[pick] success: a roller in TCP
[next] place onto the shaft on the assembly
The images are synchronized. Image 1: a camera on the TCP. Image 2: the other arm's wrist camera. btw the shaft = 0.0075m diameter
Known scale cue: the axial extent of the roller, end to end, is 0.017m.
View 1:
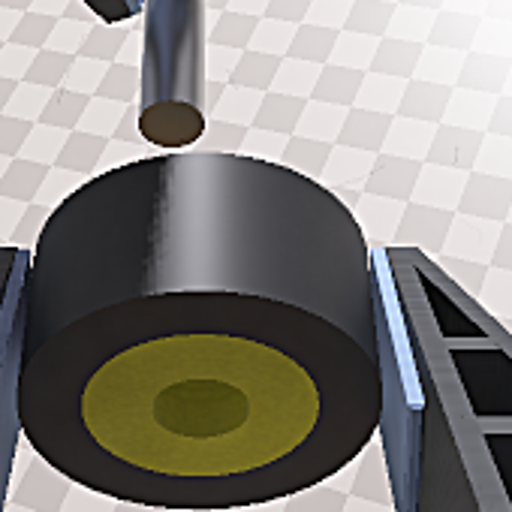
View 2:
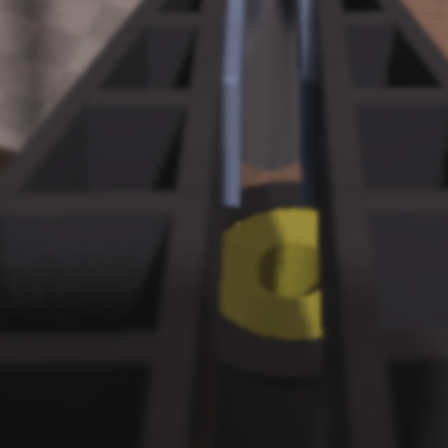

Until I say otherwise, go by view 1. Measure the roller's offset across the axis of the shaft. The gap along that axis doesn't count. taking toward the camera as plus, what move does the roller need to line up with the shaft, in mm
+1.1 mm
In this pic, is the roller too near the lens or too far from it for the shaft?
Too far
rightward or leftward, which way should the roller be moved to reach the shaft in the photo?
leftward
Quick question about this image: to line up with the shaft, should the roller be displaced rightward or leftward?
It should be displaced leftward.
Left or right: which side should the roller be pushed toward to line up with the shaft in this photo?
left
